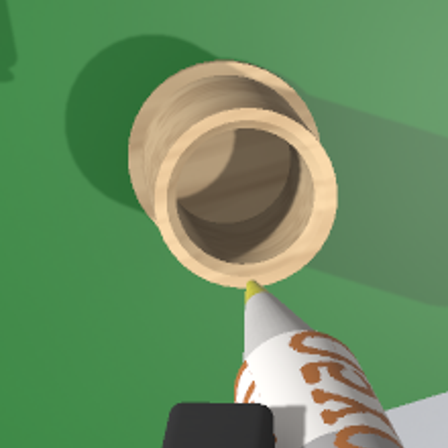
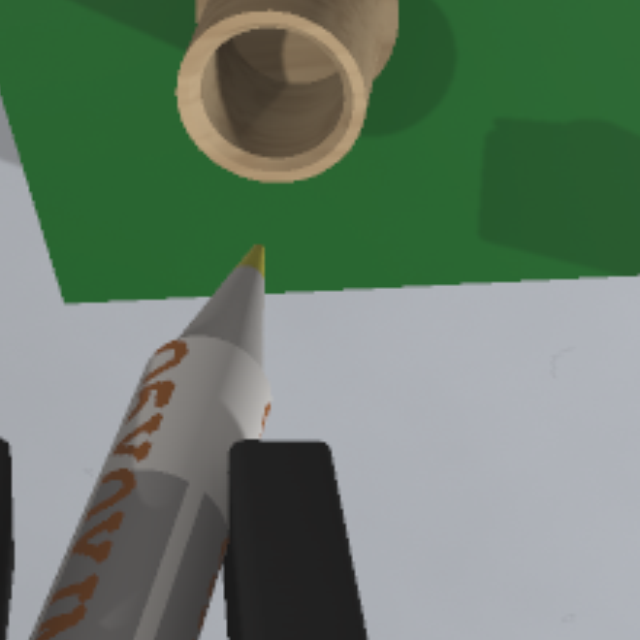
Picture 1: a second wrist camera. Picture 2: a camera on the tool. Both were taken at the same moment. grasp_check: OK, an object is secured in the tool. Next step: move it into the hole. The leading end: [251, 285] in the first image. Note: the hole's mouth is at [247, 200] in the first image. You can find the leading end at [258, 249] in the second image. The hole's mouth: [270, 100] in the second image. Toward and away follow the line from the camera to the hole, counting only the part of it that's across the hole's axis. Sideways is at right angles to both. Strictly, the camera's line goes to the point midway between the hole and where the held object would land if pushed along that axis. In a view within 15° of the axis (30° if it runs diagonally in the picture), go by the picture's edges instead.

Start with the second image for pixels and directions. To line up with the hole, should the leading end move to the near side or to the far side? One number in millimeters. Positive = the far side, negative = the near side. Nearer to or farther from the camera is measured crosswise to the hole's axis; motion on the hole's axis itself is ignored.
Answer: 1.5

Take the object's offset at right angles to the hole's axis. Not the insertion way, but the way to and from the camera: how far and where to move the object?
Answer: 1.5 mm farther from the camera

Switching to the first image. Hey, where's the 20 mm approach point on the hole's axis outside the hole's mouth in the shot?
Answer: [267, 239]

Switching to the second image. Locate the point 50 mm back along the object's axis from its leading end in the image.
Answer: [164, 505]

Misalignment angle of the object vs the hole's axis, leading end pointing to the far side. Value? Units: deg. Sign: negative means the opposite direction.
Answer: 4

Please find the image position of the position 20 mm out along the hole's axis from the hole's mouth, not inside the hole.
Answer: [245, 176]

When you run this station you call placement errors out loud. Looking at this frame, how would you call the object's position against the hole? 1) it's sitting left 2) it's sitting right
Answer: 2

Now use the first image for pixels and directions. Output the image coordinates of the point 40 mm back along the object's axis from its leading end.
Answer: [316, 431]

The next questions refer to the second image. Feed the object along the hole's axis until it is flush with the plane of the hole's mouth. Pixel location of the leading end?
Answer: [301, 99]

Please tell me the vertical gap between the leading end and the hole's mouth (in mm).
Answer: 36.8 mm

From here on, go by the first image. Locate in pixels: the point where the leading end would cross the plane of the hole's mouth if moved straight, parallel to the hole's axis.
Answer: [216, 206]
